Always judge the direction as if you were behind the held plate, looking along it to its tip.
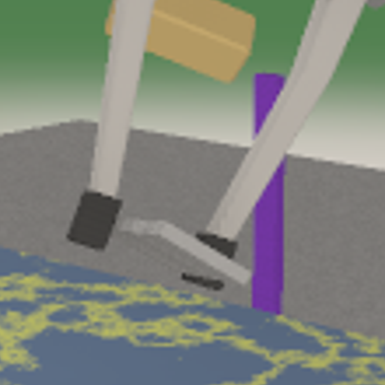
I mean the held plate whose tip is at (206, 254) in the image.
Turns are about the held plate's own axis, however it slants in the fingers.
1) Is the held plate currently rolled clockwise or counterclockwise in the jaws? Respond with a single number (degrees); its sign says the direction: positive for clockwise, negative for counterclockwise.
-11
